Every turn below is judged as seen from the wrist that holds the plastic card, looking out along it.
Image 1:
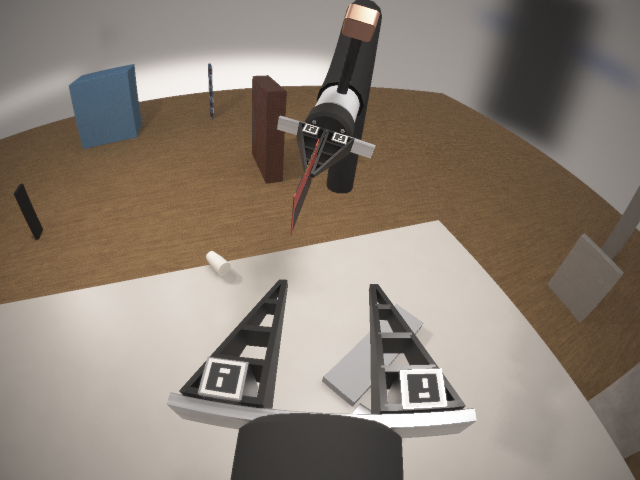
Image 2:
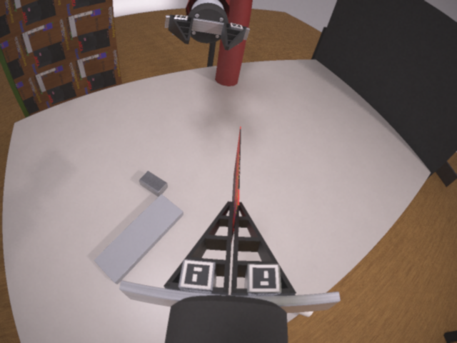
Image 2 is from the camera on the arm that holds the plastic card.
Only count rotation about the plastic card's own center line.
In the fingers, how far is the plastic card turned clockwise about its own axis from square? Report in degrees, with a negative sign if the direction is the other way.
4.3
